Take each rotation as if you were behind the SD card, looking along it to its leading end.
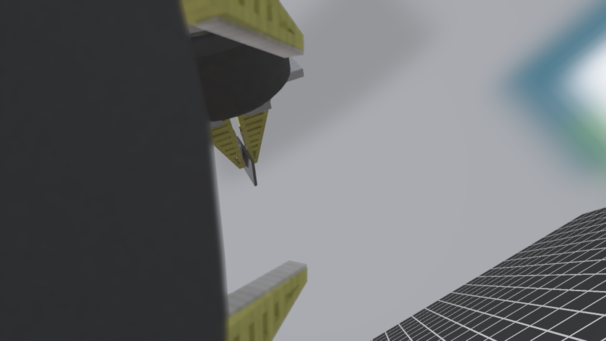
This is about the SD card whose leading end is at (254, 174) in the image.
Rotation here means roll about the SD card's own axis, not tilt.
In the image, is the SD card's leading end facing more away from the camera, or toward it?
toward
